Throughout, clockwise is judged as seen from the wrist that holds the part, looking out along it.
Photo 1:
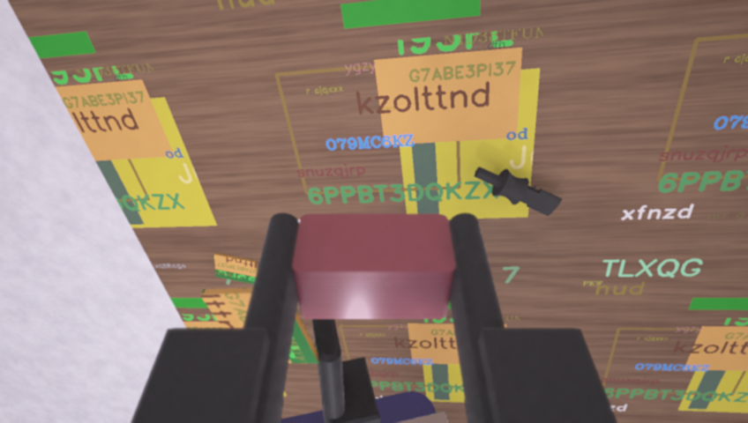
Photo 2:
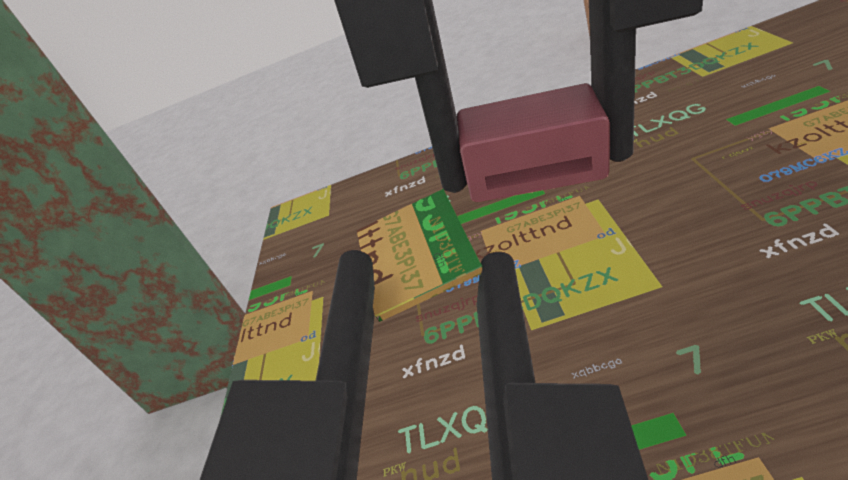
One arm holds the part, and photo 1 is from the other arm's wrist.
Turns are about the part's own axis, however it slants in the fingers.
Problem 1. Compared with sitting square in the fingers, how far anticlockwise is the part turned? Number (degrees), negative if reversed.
23
